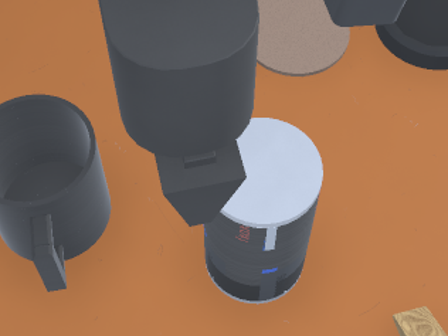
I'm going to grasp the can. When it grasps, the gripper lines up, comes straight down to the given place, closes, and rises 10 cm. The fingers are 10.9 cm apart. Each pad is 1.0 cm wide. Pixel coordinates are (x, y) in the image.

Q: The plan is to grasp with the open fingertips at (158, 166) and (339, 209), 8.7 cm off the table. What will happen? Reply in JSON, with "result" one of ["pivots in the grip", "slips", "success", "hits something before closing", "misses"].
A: {"result": "success"}
